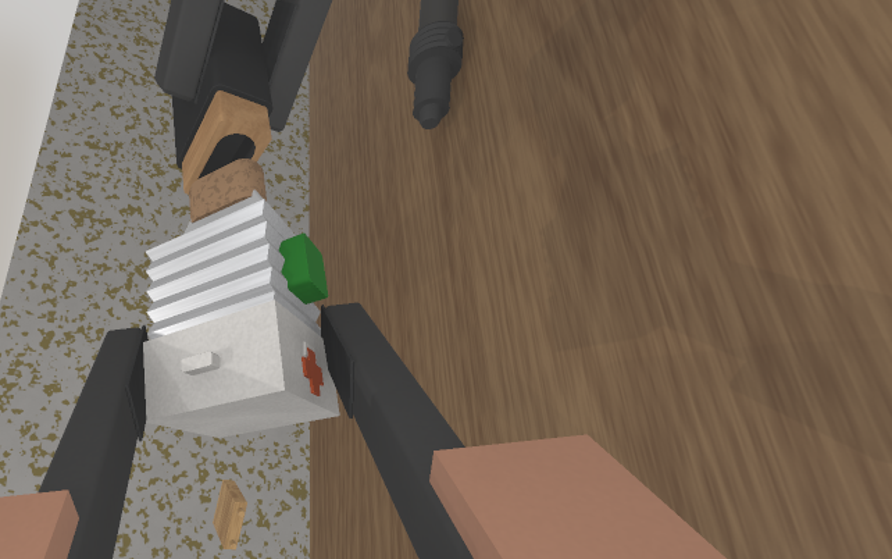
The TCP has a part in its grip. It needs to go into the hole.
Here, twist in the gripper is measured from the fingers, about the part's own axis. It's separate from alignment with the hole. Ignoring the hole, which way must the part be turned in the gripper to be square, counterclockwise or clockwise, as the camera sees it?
It must be turned clockwise in the gripper.
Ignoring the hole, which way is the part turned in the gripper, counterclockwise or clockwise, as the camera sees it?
It's turned counterclockwise in the gripper.
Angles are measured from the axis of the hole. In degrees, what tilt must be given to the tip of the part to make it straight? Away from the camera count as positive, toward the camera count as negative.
+2°
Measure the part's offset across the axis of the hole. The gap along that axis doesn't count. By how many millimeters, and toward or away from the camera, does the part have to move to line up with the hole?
1.9 mm toward the camera.
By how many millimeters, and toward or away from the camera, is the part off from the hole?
1.9 mm away from the camera.
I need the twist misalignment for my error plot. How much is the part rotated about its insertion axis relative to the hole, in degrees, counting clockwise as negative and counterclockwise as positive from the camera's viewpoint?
-33°
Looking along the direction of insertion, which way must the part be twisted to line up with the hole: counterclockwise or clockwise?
counterclockwise
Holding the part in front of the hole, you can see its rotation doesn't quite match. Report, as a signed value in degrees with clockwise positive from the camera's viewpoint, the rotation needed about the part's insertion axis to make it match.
-33 degrees
